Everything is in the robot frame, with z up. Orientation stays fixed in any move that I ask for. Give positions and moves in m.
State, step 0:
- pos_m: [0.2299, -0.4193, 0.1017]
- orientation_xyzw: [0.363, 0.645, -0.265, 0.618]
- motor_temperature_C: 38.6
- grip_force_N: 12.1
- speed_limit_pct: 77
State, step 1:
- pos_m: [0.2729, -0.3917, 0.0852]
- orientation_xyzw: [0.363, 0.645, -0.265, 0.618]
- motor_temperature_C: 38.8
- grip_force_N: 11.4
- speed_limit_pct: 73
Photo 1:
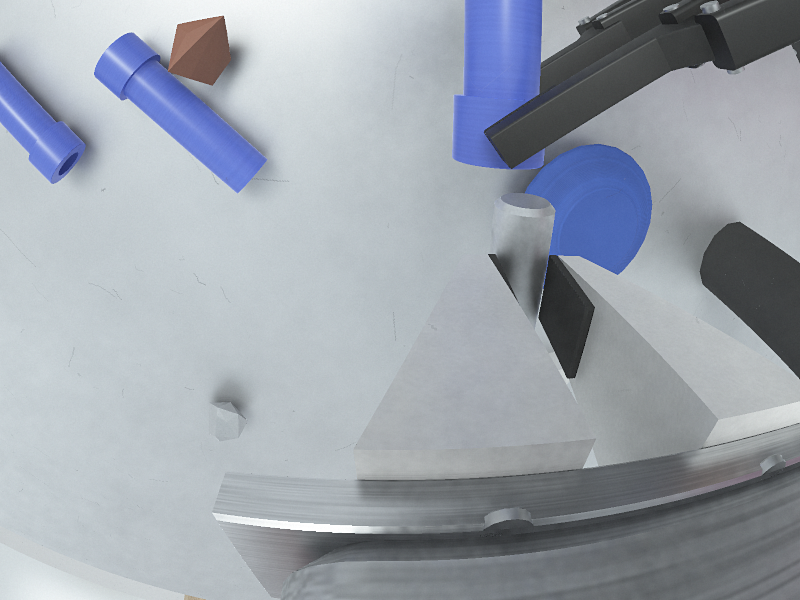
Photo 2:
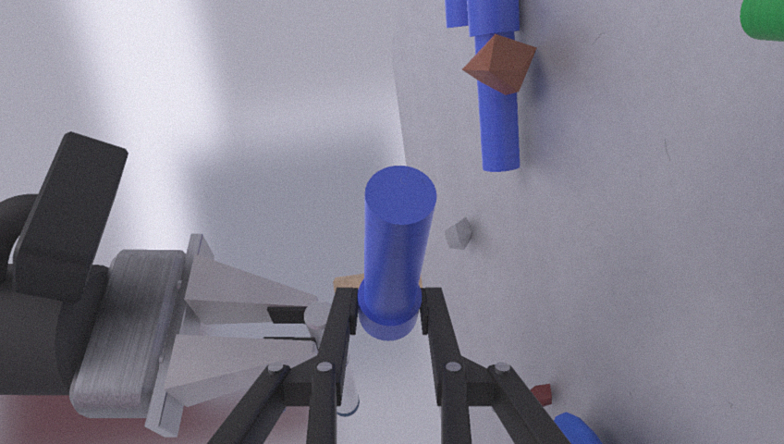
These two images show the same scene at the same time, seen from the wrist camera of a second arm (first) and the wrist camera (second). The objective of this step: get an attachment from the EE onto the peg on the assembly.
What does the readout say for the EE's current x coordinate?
0.2729 m
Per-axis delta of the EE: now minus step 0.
[0.0430, 0.0276, -0.0165]
